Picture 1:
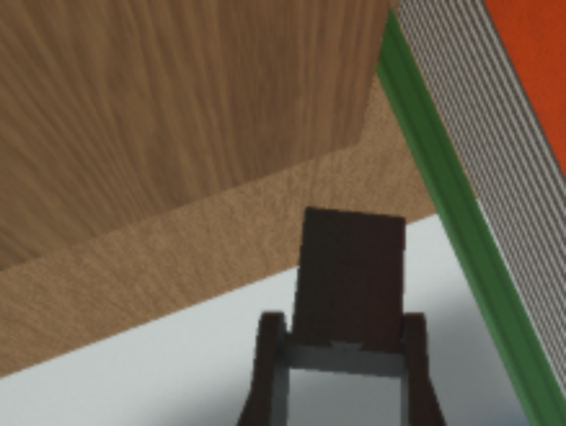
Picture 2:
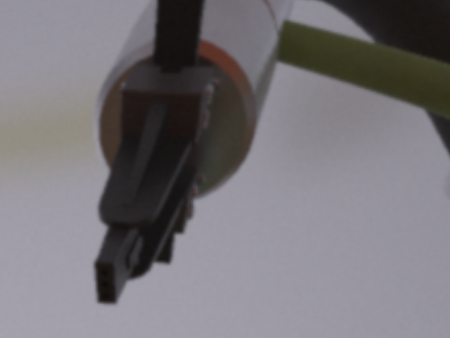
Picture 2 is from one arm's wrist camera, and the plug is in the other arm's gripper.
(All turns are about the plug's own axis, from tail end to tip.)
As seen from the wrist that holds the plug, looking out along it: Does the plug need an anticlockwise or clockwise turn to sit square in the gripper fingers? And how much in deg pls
6 deg anticlockwise

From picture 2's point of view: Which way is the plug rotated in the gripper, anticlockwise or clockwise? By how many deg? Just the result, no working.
6 deg anticlockwise

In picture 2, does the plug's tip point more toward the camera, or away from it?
Toward

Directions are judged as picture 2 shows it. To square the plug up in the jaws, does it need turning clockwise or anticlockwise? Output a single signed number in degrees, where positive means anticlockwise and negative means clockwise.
-6
